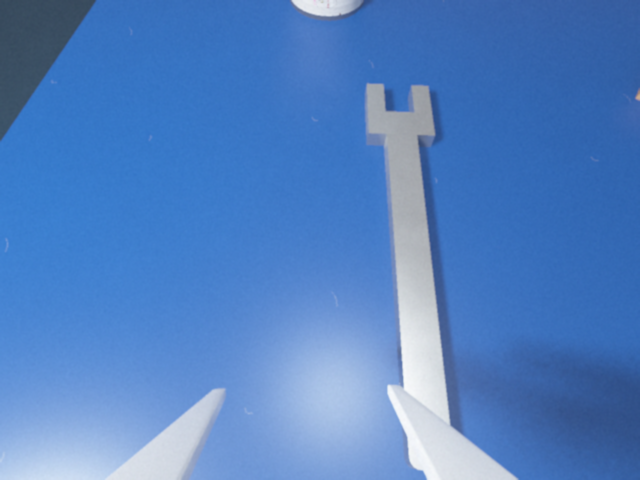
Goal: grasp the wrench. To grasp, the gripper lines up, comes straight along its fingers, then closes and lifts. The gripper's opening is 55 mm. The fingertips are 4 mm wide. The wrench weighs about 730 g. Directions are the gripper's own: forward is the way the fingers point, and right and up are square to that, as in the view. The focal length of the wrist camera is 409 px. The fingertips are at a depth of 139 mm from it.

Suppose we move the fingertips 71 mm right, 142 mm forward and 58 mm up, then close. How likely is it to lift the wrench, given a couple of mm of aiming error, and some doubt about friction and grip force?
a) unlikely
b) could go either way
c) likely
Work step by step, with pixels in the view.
Open fingertips: (370, 220) and (450, 220)
Their height above the table: 7 mm
Way in: clear.
The fingers overlap it by 9 mm from their tips.
Width at the pads: 22 mm
Once gripped, the pads press on it head-on.
Weight: about 730 g
Center of mass: (407, 221)
The pads can hold that.
Answer: c

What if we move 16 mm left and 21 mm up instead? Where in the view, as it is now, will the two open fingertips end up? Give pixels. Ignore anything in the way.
(175, 330) and (340, 328)

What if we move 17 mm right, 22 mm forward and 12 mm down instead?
(280, 399) and (419, 396)

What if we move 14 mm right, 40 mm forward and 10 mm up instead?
(275, 330) and (401, 328)

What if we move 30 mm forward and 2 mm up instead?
(240, 356) and (373, 353)
